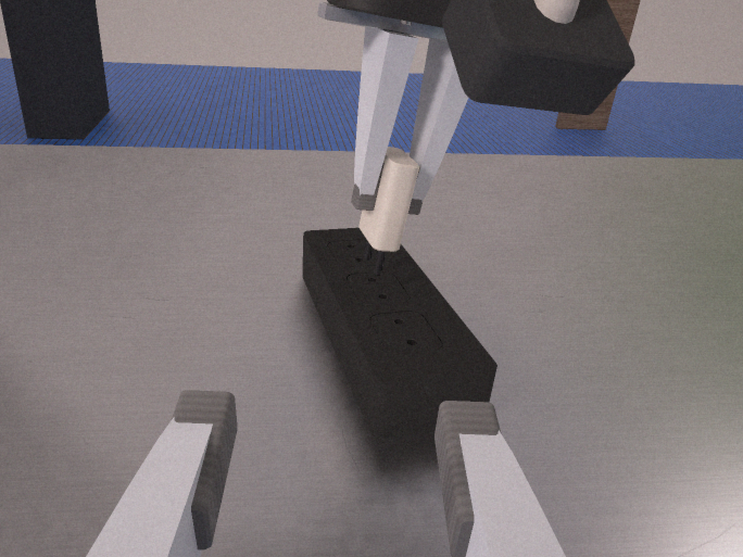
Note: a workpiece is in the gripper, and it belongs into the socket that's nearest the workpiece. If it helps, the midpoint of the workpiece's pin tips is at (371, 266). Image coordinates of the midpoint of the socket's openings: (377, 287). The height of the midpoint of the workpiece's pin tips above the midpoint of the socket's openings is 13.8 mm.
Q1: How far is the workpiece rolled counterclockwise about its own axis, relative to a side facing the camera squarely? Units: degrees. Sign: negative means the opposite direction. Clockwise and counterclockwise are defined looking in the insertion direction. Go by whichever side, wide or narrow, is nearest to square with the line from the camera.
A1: 22

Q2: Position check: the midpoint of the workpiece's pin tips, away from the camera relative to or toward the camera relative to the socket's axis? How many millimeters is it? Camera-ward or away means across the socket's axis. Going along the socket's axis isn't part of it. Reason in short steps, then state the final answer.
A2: Bottom at (371, 266), socket at (377, 287)
Gap along the axis ≈ 13.8 mm
Pushed straight in, it lands at (369, 288)
Its miss has a component of 1.3 px toward the camera
Scale that way ≈ 0.87 px/mm
Offset = 1.3 / 0.87 = 1.5 mm
Answer: Toward, 1.5 mm

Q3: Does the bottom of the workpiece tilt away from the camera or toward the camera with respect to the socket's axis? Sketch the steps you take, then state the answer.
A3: If it were straight, the workpiece would be seen about 63° from end-on
It's seen about 66° from end-on
Its tail end leans 66 - 63 = 3° away from the camera, so its bottom points toward the camera
Answer: Toward

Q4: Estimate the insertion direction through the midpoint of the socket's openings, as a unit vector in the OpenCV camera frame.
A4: [-0.05, 0.87, 0.49]

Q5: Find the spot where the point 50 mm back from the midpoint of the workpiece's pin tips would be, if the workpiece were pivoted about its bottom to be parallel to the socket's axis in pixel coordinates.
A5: (379, 179)
